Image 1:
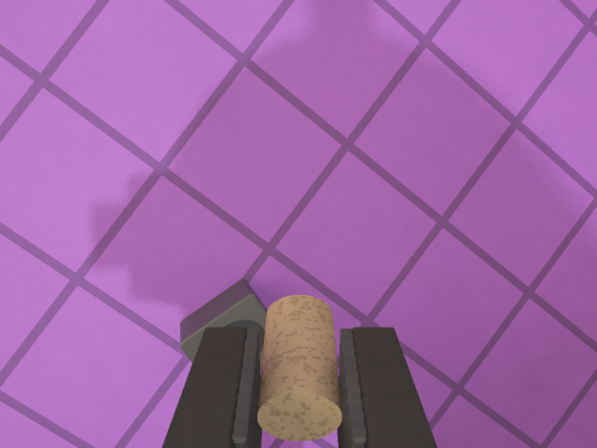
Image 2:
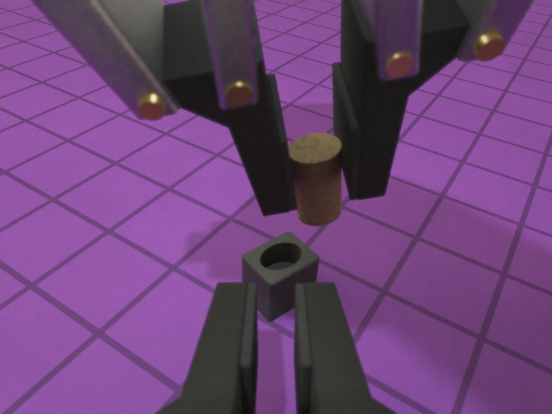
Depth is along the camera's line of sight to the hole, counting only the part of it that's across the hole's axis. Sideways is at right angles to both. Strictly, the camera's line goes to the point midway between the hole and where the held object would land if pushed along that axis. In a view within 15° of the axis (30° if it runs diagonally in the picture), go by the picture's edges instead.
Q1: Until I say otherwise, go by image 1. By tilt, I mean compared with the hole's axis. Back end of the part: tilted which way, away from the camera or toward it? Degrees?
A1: Away from the camera, 11°
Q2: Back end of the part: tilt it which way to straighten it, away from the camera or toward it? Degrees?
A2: Toward the camera, 11°
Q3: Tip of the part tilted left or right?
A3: Right
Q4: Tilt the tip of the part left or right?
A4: Left
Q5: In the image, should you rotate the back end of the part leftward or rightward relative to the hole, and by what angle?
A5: Rightward, 17°
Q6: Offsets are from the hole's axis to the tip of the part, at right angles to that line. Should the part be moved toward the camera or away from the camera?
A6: away from the camera
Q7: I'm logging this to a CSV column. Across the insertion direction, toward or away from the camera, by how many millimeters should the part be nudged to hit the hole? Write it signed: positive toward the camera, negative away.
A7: -3
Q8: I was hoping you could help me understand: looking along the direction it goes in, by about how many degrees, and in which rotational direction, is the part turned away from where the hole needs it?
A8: 32° clockwise
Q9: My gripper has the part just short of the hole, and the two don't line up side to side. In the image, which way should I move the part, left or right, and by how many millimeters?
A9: Left, 14 mm
